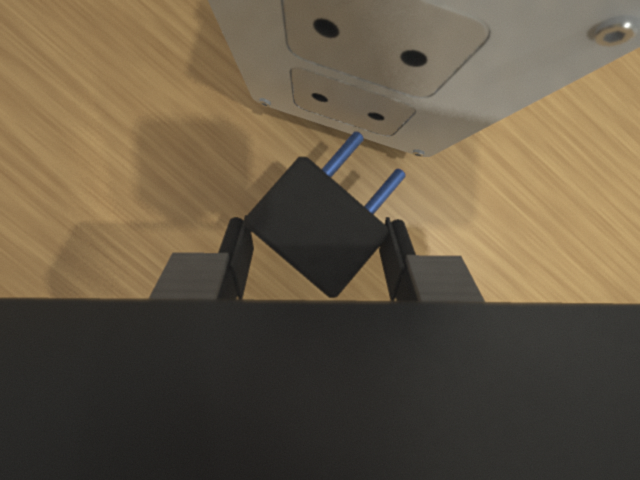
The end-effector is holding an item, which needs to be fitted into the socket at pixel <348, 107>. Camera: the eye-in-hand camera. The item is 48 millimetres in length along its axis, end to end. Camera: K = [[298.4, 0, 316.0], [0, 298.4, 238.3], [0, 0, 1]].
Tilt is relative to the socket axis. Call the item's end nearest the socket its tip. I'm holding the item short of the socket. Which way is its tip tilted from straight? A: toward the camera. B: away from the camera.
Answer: B
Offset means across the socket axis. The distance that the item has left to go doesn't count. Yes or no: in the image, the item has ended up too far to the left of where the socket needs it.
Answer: No
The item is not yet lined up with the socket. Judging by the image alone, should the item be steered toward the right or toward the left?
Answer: Toward the left
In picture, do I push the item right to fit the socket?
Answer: No
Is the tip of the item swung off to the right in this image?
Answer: Yes.
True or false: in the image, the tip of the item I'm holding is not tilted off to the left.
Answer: True
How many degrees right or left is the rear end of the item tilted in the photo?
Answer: 23° left.
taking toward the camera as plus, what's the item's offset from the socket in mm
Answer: -6.4 mm
